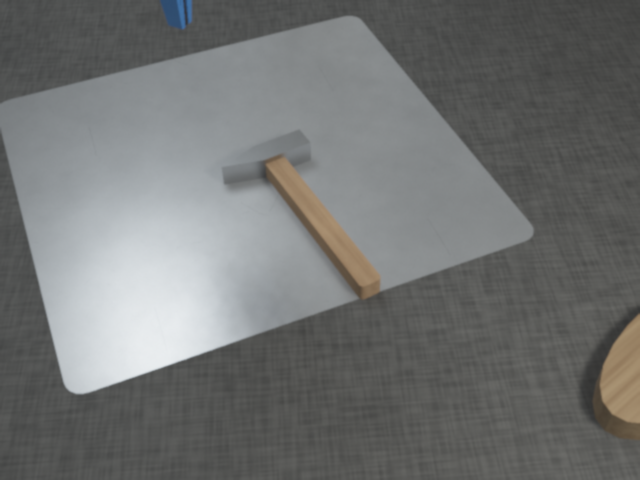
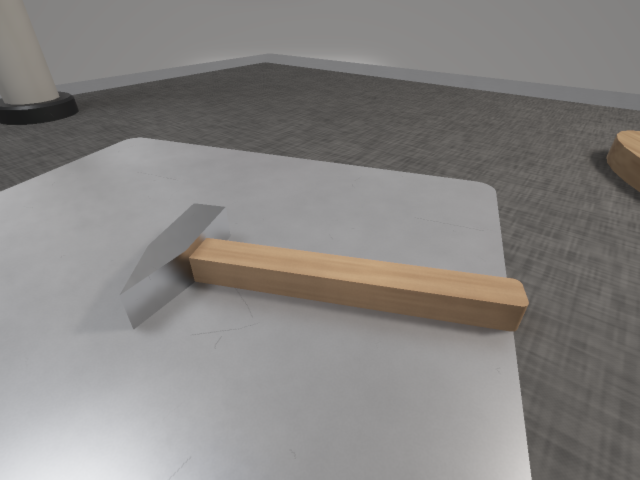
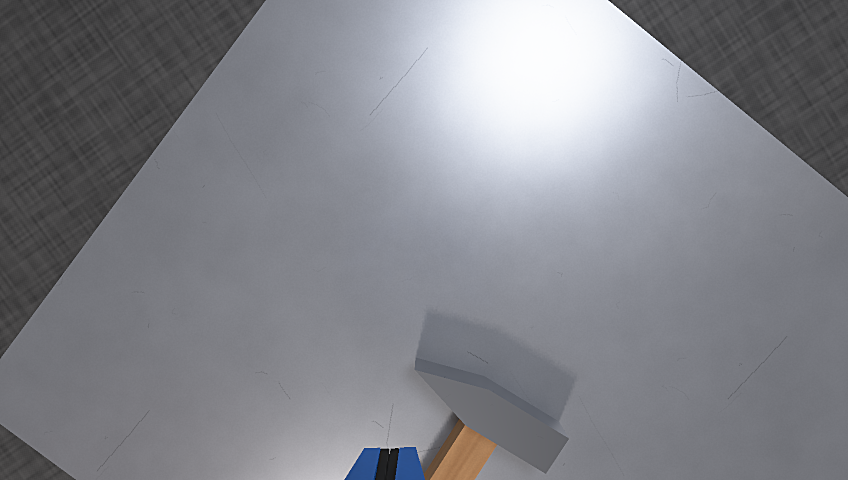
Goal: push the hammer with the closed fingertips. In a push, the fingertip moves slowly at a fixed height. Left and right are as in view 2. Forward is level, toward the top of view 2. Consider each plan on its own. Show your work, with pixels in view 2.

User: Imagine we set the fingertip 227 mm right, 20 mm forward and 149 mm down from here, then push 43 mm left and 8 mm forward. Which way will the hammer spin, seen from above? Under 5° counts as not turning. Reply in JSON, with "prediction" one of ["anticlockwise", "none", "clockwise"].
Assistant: Center of mass: [202, 253]
Path: [582, 291] to [484, 280]
The line of the push goes through the center of mass.
That leaves almost no lever to turn it.
Answer: {"prediction": "none"}

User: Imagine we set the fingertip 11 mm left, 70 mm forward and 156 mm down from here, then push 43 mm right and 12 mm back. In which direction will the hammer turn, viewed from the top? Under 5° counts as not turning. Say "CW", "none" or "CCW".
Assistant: Center of mass: [202, 253]
Path: [128, 243] to [193, 255]
Looking along the push, its line passes 1 mm left of the center of mass.
That leaves almost no lever to turn it.
Answer: none
